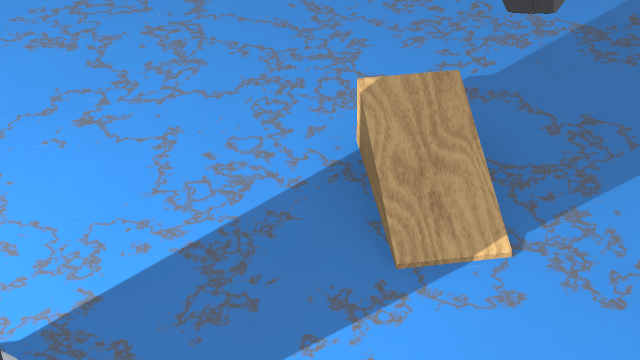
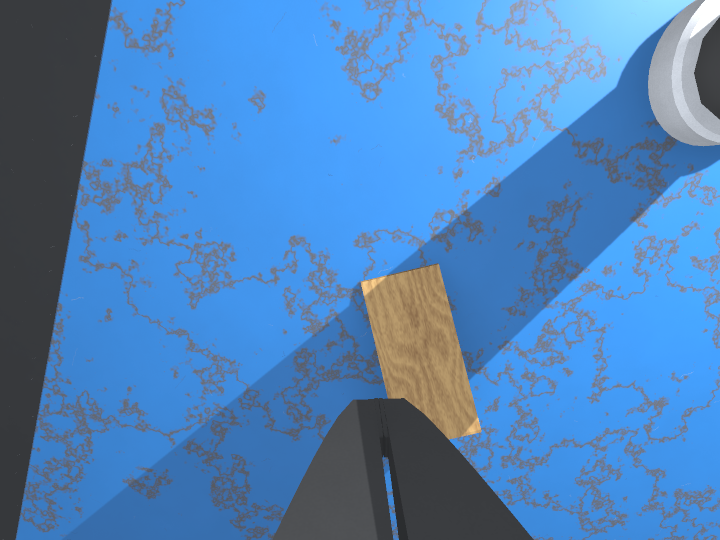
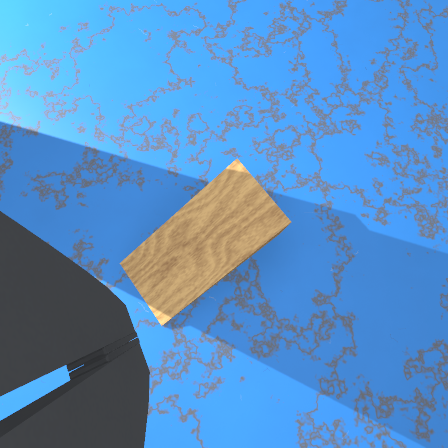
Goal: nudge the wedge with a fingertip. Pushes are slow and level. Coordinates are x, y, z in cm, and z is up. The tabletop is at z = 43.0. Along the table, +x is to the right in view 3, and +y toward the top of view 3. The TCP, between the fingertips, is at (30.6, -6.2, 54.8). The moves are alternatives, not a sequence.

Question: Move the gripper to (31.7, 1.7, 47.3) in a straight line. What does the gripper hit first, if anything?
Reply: Nothing

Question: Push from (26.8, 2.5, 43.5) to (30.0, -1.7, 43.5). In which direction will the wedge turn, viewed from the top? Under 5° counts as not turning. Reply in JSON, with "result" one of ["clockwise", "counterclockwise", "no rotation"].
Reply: {"result": "counterclockwise"}

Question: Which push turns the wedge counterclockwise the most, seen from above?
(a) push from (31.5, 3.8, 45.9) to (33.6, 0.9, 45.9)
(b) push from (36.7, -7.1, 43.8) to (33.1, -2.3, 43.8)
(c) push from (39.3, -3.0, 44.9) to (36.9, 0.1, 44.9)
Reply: (c)
